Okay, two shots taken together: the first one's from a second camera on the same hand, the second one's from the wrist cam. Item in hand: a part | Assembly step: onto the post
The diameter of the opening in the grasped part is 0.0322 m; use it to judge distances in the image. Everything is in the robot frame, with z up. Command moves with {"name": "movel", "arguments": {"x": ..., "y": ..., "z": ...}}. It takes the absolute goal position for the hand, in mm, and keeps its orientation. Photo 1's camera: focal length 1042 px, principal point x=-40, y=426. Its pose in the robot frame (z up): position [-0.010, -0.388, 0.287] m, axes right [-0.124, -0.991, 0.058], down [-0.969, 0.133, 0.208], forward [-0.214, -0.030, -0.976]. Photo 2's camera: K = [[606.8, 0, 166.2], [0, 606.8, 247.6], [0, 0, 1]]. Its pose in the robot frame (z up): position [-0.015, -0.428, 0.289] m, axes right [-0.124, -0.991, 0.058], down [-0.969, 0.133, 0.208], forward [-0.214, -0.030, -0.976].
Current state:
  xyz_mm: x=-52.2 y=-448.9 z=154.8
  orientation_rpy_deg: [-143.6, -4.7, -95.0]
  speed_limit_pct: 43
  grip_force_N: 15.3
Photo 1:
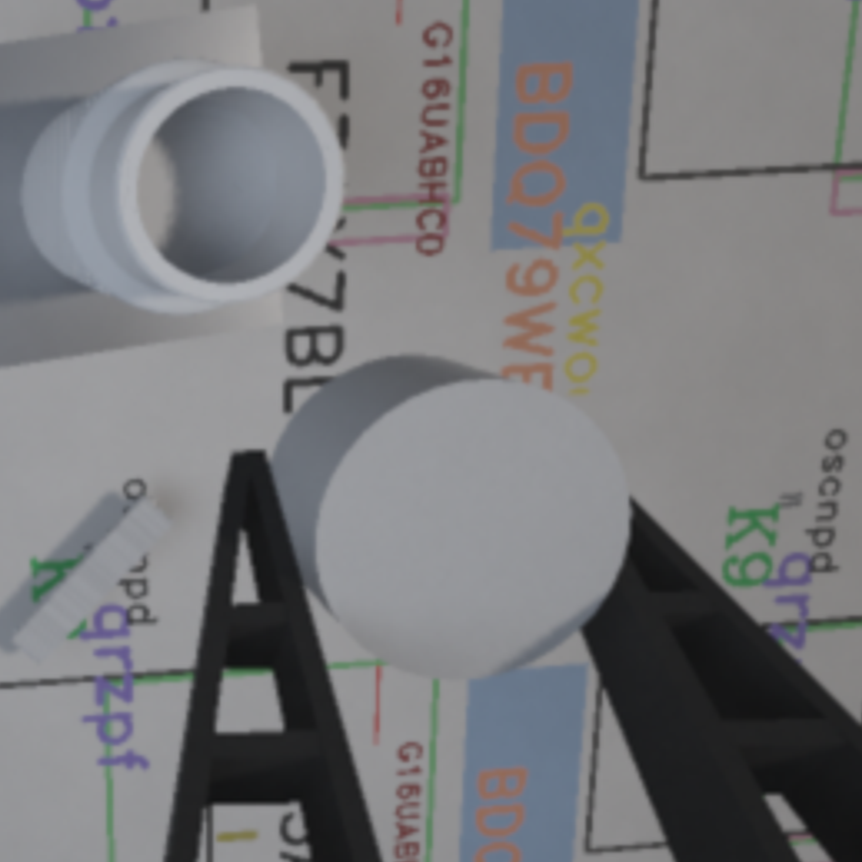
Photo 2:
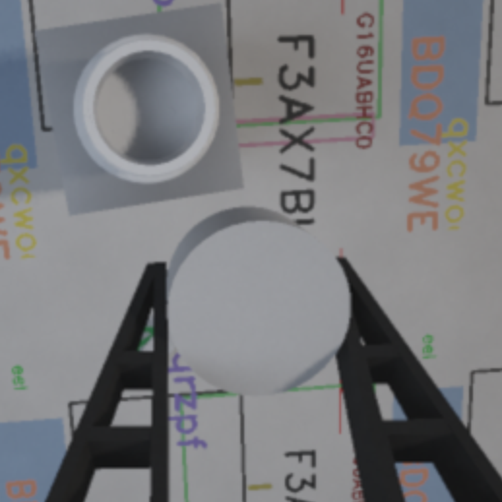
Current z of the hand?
154.8

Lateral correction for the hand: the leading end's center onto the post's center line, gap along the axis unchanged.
{"name": "movel", "arguments": {"x": -10.9, "y": -432.7, "z": 154.8}}

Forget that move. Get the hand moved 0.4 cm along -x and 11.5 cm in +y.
{"name": "movel", "arguments": {"x": -56.2, "y": -333.9, "z": 154.8}}
